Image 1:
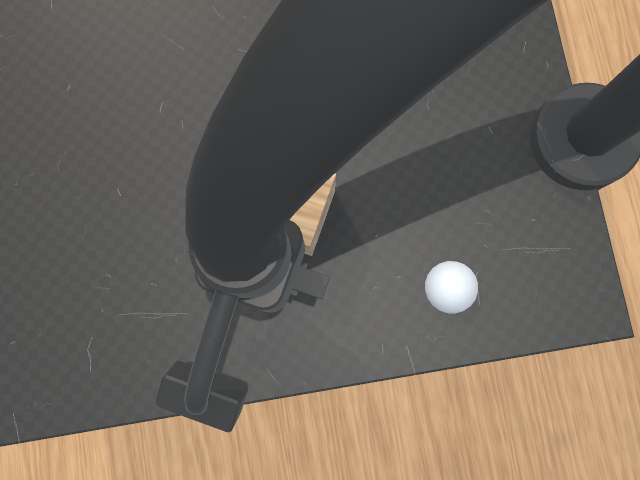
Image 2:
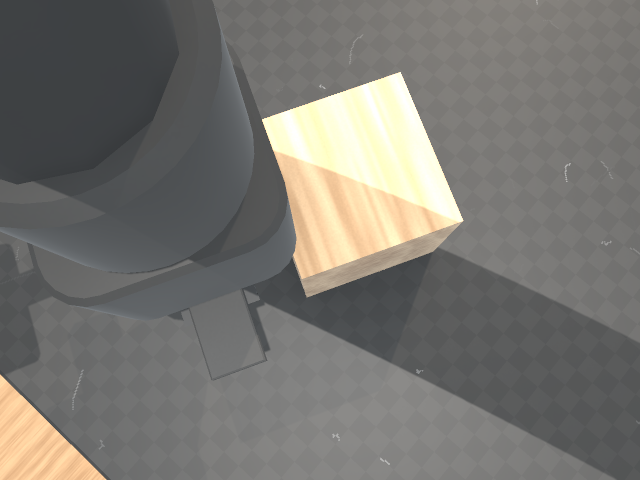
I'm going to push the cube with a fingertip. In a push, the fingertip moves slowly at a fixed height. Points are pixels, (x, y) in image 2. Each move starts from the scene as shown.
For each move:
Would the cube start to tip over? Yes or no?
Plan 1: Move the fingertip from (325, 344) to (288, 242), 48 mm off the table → No
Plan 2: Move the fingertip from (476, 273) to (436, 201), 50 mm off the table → No
